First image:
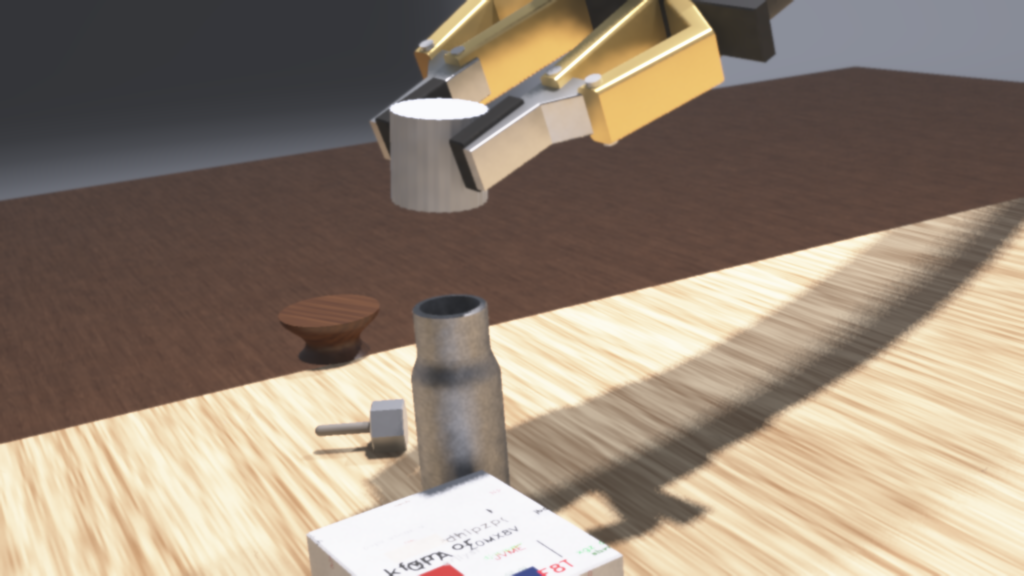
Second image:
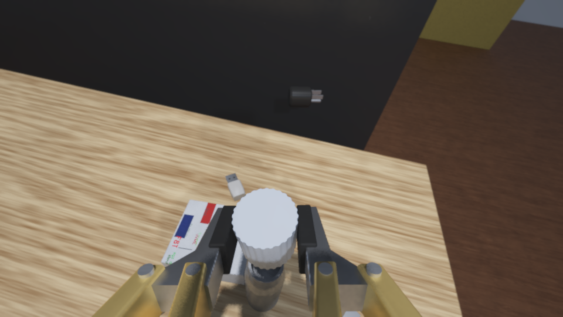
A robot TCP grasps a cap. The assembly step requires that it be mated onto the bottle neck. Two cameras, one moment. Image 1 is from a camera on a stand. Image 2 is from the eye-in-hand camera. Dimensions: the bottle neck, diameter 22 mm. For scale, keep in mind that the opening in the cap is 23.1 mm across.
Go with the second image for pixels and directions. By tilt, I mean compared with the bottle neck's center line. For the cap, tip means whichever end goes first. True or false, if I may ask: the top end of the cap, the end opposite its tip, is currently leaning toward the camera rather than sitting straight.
True

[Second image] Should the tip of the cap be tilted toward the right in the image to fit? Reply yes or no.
no

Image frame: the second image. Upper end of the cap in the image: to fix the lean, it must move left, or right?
right
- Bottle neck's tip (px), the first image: (449, 305)
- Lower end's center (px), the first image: (439, 198)
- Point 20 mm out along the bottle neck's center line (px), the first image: (443, 239)
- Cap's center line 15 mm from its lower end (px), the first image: (439, 147)
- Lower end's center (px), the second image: (268, 240)
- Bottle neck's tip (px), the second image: (266, 262)
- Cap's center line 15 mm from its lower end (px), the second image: (266, 227)
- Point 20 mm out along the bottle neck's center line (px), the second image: (267, 249)
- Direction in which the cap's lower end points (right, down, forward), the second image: [0.02, 0.65, 0.76]
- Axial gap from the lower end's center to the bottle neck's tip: 32.1 mm
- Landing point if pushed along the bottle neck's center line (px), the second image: (266, 262)
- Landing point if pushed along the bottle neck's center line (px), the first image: (449, 305)
